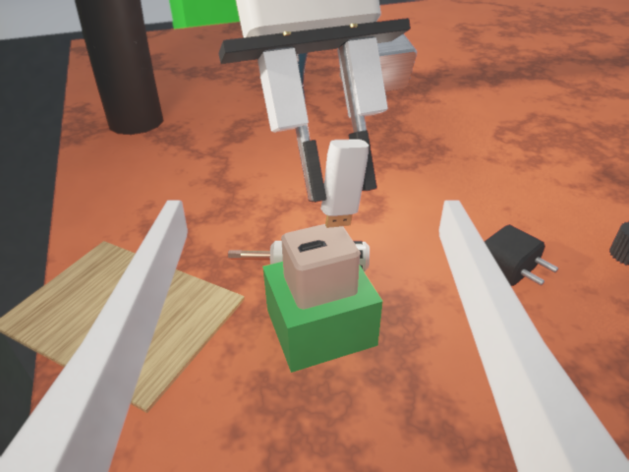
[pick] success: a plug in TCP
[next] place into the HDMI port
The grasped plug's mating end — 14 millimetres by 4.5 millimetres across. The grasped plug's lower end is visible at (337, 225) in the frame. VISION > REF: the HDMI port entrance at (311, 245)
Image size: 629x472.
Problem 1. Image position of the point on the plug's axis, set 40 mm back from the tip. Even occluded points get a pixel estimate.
(347, 156)

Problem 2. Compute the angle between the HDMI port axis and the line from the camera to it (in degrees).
50°

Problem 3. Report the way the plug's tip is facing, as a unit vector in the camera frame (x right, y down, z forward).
[-0.10, 0.85, 0.51]

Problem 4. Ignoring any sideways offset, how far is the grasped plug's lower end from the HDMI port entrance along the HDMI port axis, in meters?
0.0141 m

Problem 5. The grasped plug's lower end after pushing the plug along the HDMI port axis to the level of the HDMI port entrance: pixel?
(336, 244)

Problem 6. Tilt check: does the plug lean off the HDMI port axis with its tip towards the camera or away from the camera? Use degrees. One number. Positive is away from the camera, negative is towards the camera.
-7

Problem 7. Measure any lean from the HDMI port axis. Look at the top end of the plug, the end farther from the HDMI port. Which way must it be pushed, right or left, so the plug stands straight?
Left

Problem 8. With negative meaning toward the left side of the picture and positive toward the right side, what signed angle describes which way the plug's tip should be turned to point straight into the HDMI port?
+7°
